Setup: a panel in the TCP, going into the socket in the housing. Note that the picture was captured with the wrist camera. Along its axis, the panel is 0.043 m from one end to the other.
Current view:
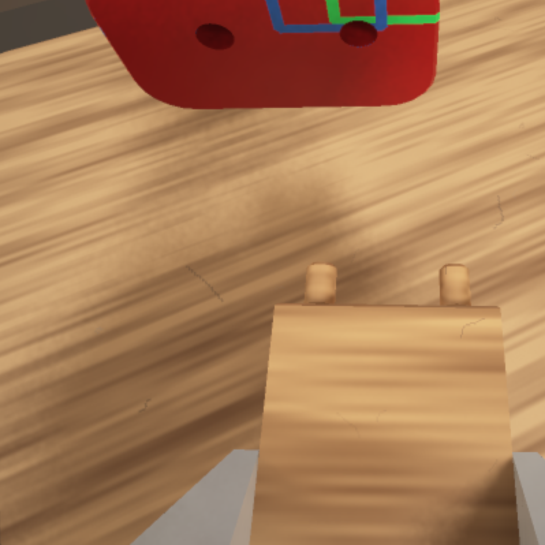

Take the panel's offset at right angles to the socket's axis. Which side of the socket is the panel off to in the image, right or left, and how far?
Right, 17 mm

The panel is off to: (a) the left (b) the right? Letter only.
b

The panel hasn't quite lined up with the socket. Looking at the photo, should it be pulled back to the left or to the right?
It should be pulled back to the left.

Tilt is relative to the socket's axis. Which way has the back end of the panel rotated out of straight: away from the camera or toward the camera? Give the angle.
Away from the camera, 4°

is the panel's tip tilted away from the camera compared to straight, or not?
no

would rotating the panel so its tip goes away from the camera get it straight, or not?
yes

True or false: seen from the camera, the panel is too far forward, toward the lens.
False

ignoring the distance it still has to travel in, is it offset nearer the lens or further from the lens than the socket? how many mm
further from the lens, 24 mm

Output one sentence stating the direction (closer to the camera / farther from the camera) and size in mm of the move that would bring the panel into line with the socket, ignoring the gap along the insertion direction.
Move it 24 mm closer to the camera.
